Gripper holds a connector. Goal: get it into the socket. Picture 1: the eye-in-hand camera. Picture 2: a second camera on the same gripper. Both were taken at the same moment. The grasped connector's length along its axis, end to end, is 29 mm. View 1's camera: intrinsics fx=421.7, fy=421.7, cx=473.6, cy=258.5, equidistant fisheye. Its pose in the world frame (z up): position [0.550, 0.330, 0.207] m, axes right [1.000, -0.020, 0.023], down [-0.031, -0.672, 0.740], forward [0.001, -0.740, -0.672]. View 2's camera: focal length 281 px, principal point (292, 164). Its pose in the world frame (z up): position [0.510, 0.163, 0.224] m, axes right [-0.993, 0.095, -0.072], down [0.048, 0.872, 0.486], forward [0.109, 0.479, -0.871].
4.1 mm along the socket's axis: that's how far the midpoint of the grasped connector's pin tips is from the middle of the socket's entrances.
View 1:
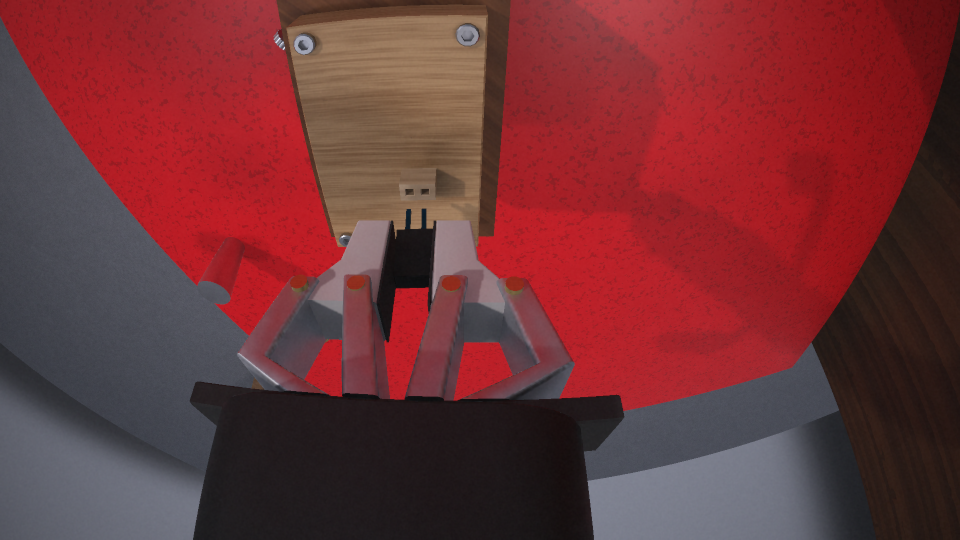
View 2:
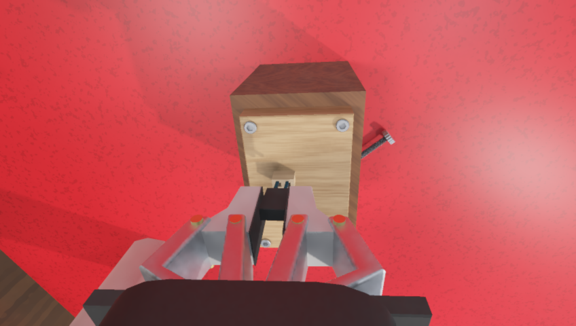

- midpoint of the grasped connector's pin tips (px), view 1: (416, 210)
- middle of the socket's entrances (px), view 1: (417, 192)
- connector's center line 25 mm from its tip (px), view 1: (414, 271)
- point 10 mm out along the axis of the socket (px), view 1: (415, 212)
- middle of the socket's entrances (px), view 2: (283, 184)
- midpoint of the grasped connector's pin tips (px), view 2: (282, 182)
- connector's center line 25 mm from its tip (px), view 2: (273, 209)
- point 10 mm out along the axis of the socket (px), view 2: (281, 195)
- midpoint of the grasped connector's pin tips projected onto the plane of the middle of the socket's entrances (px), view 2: (283, 178)
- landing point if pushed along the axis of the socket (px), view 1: (417, 202)
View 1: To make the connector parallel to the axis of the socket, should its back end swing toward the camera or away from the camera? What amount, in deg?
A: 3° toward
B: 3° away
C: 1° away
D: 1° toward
A
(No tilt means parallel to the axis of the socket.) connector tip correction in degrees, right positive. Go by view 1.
3
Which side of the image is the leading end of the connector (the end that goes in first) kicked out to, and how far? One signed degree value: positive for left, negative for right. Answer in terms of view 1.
3°
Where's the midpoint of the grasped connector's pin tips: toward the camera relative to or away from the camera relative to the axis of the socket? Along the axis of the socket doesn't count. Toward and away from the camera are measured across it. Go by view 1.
away
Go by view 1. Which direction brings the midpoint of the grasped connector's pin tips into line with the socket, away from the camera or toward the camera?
toward
